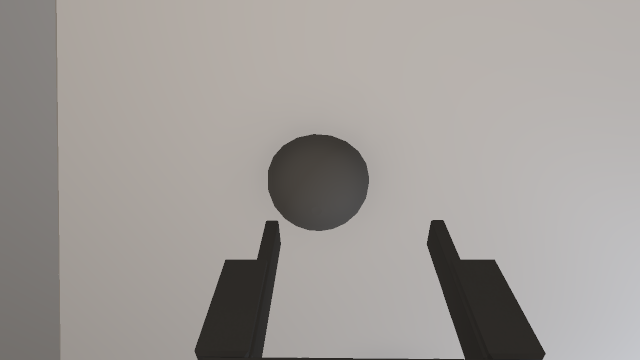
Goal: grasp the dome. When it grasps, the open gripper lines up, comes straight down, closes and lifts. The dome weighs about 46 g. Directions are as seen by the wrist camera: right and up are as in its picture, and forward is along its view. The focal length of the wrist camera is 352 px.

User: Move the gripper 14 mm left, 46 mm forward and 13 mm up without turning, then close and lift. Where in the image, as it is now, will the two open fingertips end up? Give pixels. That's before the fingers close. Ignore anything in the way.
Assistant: [264, 196] and [378, 196]

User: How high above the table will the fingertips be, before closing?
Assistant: 30 mm

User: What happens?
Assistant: It slips out as the fingers close.

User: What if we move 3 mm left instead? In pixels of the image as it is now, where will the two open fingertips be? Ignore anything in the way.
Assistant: [274, 231] and [422, 231]

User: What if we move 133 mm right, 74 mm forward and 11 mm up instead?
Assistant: [494, 198] and [597, 197]

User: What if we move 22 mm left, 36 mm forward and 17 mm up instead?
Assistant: [248, 190] and [367, 189]

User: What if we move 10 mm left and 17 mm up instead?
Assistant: [258, 194] and [406, 193]
